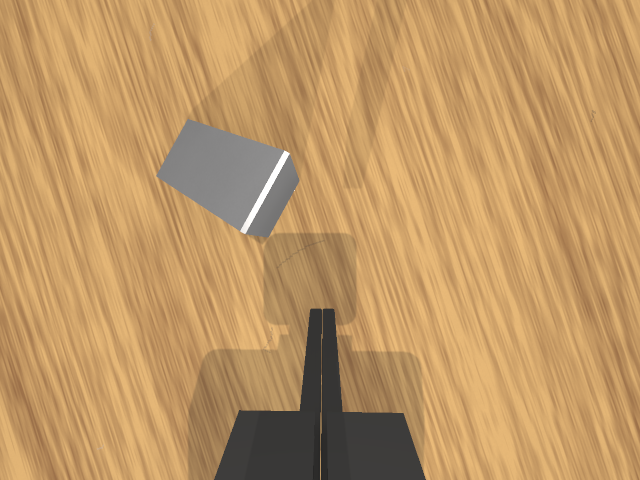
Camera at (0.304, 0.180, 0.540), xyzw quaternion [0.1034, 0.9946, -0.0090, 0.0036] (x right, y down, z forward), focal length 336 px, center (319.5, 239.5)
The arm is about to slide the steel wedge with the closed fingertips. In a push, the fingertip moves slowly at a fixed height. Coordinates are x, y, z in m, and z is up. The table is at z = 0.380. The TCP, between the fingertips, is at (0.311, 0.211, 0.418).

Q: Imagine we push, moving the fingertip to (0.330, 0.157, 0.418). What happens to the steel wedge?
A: It slides along with almost no turn.

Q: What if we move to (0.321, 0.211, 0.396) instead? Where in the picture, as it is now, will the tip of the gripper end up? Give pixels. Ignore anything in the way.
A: (301, 324)

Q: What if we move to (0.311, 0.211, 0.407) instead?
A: (322, 326)
